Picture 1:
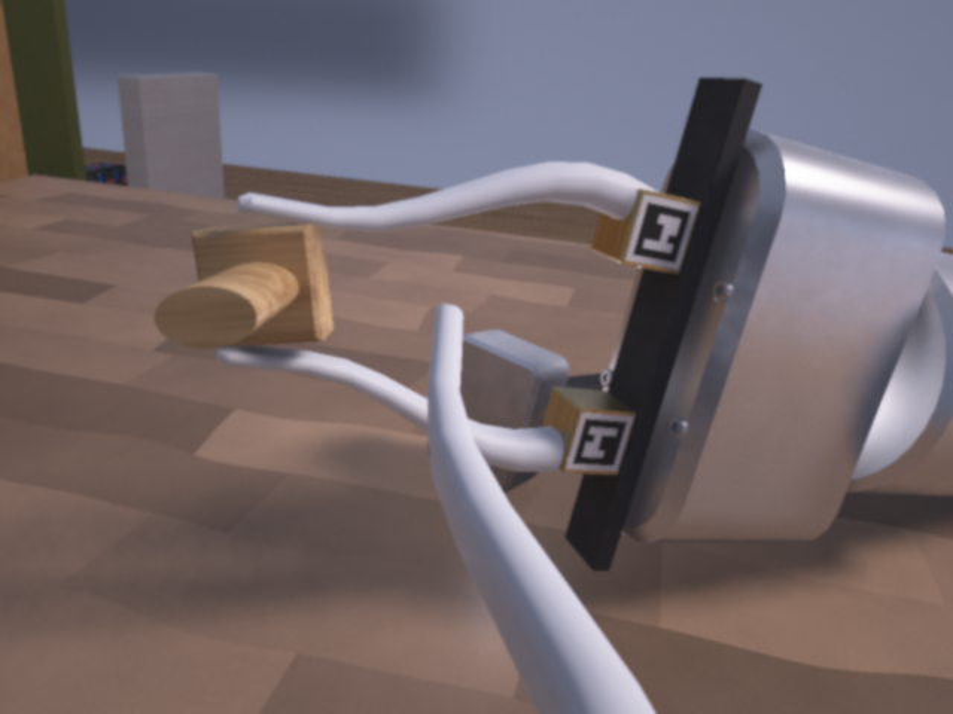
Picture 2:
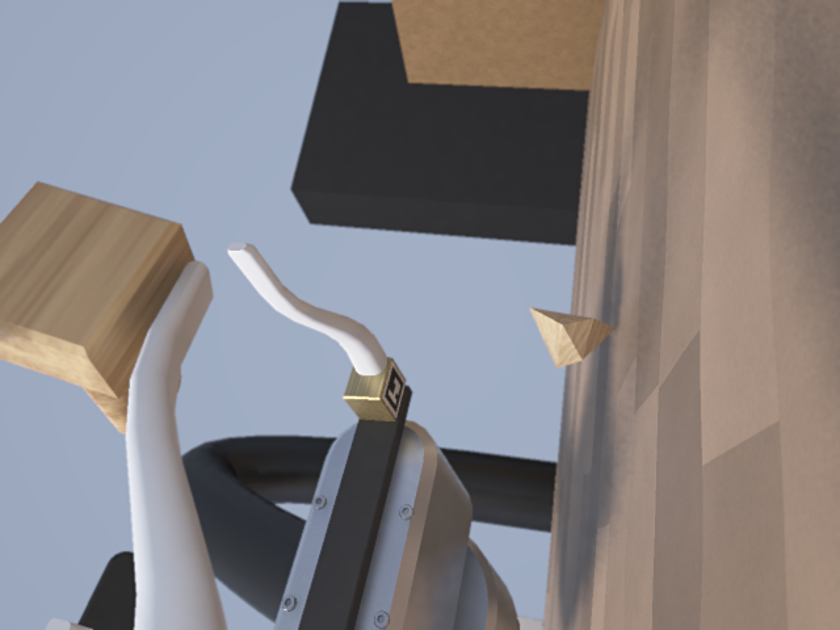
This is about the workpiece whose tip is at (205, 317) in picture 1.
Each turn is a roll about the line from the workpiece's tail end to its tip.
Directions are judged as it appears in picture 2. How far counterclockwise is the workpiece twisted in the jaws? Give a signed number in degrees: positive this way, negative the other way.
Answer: -16
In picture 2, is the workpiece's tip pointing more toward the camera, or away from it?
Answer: Away
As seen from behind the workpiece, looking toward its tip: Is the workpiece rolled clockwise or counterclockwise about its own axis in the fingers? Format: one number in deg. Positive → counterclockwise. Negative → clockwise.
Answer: -16
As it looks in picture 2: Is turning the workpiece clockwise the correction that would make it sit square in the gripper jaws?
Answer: No
